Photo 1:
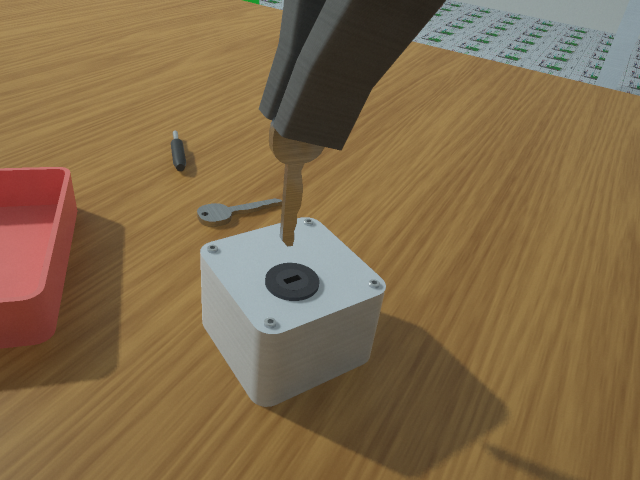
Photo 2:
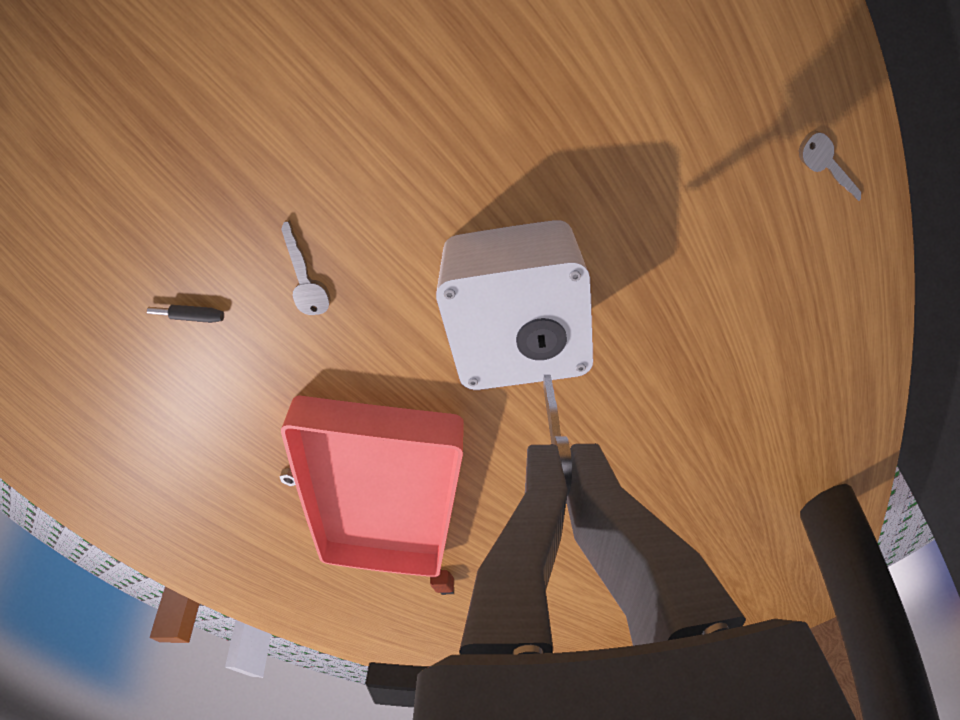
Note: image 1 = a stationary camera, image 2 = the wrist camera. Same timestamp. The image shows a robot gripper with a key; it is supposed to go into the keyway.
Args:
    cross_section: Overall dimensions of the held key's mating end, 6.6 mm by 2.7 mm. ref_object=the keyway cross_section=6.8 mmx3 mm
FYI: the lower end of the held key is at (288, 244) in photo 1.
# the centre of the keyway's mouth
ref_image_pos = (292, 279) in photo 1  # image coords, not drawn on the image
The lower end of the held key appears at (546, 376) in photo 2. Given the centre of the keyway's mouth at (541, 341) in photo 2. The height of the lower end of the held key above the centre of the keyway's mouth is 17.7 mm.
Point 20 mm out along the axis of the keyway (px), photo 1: (296, 236)
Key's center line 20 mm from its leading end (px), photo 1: (293, 196)
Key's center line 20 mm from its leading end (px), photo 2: (552, 414)
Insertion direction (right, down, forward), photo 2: [0.00, -0.66, 0.75]
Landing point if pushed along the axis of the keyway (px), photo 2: (542, 347)
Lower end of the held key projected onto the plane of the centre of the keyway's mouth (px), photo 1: (285, 281)
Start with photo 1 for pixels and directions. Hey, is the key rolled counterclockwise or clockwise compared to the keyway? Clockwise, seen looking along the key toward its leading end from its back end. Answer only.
Clockwise
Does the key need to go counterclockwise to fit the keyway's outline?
Yes
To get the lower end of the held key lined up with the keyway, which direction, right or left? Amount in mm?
2.5 mm right
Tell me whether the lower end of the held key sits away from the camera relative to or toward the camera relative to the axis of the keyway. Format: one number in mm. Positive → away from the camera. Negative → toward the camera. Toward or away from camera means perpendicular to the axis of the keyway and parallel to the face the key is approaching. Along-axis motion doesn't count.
-1.7
